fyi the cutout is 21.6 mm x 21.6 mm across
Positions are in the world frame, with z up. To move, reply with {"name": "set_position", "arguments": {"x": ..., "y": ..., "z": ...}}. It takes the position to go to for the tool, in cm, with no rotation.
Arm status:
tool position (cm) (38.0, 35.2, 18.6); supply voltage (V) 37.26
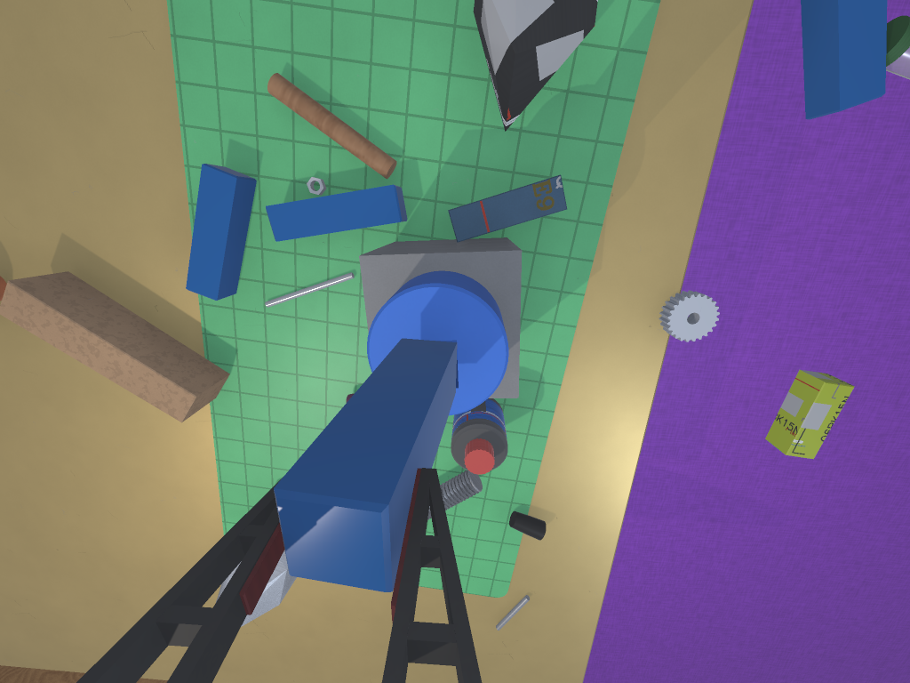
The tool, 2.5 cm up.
{"name": "set_position", "arguments": {"x": 38.0, "y": 35.2, "z": 21.1}}
